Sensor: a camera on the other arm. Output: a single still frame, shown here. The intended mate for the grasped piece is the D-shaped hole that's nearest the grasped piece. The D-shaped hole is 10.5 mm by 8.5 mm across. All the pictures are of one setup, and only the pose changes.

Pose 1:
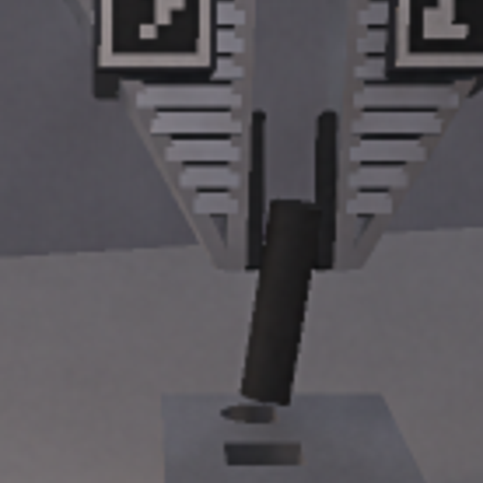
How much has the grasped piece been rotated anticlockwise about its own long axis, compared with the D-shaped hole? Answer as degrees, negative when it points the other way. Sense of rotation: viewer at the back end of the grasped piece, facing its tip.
1
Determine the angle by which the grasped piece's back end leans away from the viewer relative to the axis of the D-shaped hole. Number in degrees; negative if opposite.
2
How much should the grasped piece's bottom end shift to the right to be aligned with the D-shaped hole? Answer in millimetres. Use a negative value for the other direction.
-2.1
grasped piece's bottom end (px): [269, 397]
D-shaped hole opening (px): [255, 413]

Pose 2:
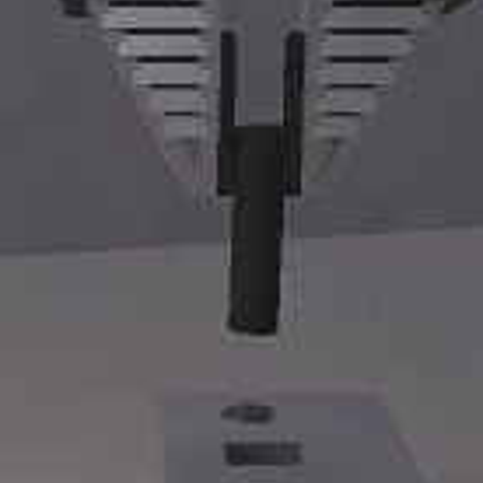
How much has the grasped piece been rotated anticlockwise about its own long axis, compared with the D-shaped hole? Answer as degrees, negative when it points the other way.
0
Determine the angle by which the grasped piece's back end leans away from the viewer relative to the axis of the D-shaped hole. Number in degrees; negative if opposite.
0
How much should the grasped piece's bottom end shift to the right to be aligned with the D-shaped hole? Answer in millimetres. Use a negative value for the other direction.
0.0
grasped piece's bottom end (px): [258, 328]
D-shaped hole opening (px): [255, 413]
